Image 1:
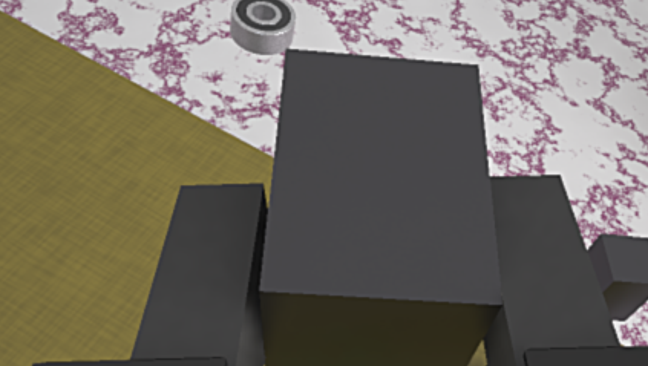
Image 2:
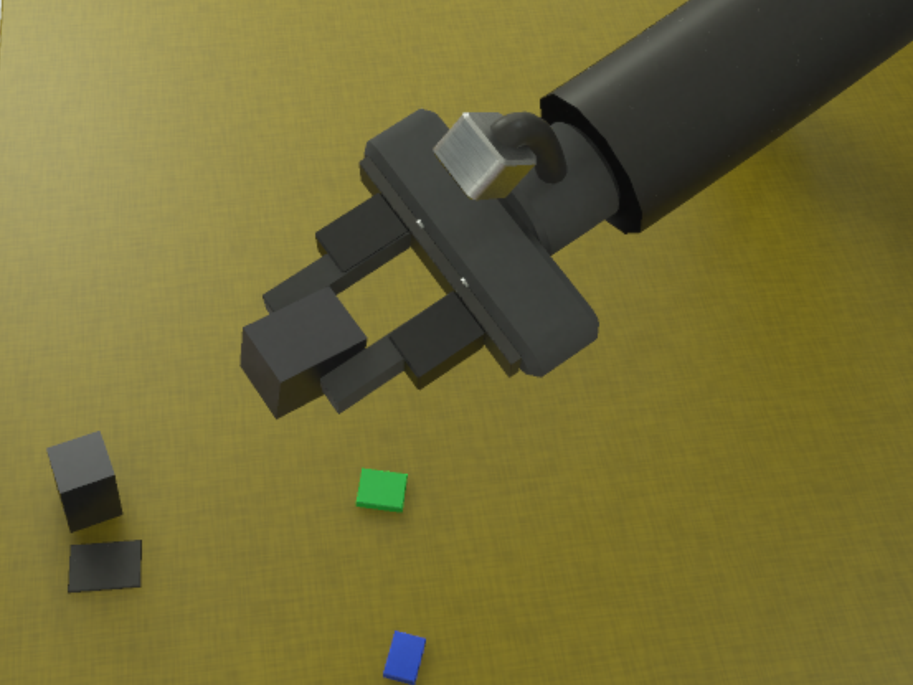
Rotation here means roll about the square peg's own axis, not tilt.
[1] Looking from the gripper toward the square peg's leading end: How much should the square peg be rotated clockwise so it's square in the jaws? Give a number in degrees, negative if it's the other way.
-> -6.8

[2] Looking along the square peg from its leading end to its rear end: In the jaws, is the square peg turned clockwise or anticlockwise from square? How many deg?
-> 6.8 degrees anticlockwise

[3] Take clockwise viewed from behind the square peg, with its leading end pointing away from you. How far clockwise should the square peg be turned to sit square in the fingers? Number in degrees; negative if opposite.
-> -6.8
